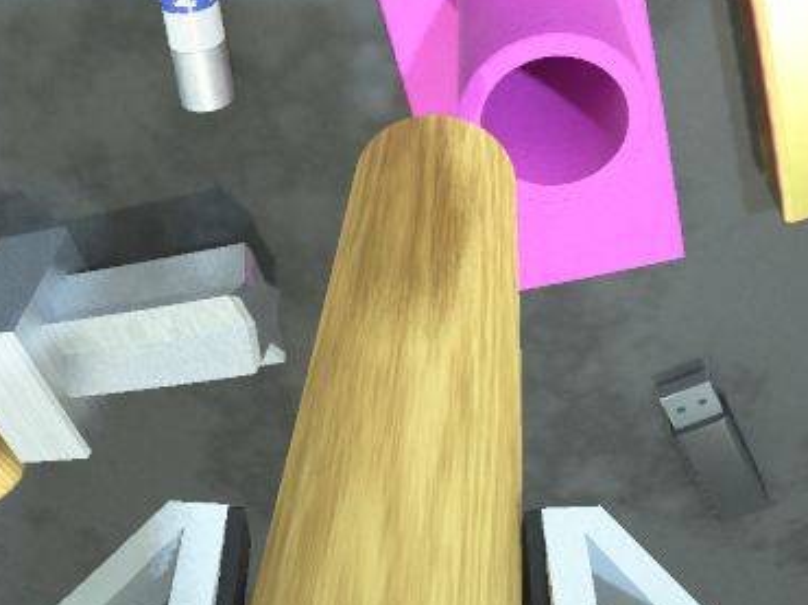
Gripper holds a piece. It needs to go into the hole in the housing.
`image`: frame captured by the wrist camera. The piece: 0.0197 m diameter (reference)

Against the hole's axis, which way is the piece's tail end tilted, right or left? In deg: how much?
Left, 1°

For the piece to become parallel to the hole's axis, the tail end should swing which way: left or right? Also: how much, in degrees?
Right, 1°

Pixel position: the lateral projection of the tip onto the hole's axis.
(565, 185)

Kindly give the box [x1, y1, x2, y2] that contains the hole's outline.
[480, 56, 629, 185]

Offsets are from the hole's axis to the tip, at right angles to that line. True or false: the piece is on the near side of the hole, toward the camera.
True

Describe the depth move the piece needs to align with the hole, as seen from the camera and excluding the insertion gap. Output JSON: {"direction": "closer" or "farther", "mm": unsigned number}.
{"direction": "farther", "mm": 2.2}

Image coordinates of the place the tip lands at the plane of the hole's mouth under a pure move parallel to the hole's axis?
(438, 117)

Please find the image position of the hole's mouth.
(555, 123)

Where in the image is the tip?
(435, 179)

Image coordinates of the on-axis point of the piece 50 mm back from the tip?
(402, 487)

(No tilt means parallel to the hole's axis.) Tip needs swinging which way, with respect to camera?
Toward the camera.

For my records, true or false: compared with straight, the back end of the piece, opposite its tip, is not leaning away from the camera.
True

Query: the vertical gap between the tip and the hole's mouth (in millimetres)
15.5 mm
